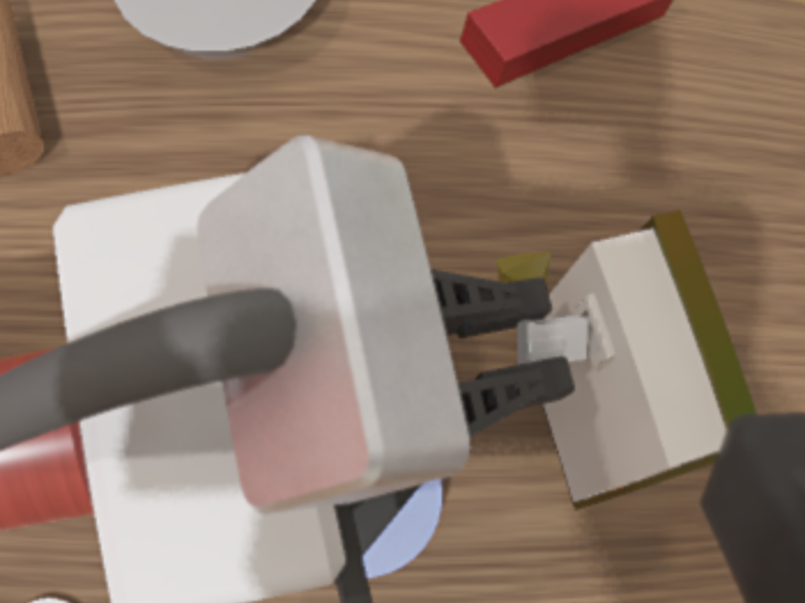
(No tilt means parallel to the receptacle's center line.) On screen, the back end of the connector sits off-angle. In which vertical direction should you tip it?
Down
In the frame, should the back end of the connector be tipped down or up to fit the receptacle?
down
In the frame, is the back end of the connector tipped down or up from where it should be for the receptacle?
up
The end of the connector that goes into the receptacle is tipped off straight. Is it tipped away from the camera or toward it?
away
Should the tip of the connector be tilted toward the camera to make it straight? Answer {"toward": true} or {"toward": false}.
{"toward": true}
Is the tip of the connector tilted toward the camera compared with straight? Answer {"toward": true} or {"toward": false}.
{"toward": false}
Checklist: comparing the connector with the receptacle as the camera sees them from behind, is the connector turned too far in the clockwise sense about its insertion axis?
Yes
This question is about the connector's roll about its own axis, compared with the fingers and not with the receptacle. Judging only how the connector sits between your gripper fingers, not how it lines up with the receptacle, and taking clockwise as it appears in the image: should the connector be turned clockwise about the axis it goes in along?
No
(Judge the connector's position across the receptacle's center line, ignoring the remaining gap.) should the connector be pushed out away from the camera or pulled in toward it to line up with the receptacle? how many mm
pulled in toward the camera, 2.6 mm
